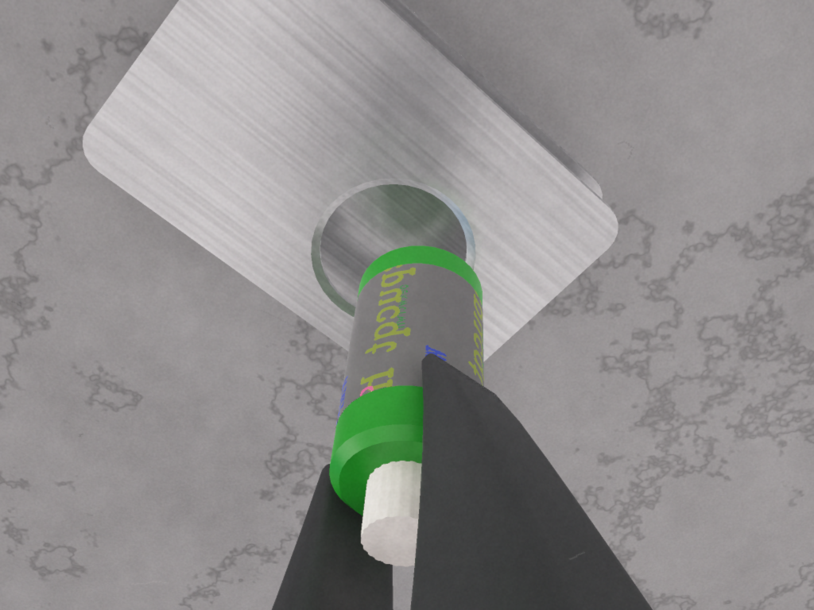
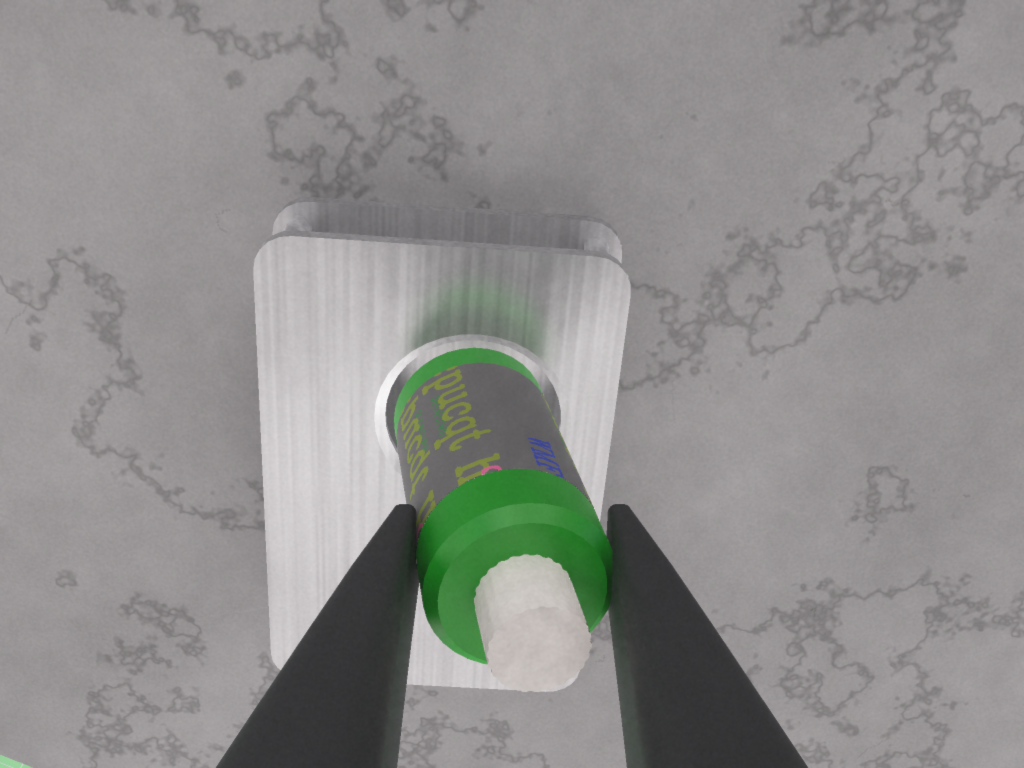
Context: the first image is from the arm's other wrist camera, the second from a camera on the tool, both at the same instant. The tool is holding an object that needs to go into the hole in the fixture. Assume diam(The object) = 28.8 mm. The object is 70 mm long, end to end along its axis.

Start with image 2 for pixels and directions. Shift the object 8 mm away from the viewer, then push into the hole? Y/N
No. Tilt the object's tail end 10 degrees to the left and 4 degrees away from the viewer, pivoting on its leading end. Then make that move, and slide it straight in.
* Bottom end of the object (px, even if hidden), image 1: [420, 291]
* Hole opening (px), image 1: [393, 255]
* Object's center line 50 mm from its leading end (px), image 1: [408, 453]
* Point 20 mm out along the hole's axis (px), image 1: [392, 295]
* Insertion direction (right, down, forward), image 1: [0.00, -0.49, 0.87]
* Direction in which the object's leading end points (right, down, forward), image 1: [0.06, -0.63, 0.78]
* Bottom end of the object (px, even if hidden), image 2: [468, 412]
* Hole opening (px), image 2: [472, 422]
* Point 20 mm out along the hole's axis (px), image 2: [469, 477]
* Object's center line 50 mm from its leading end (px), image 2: [513, 563]
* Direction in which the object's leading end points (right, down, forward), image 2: [-0.17, -0.43, 0.89]
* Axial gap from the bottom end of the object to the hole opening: 10 mm
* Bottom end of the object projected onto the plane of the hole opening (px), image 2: [470, 388]
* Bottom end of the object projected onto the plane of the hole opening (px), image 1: [420, 272]
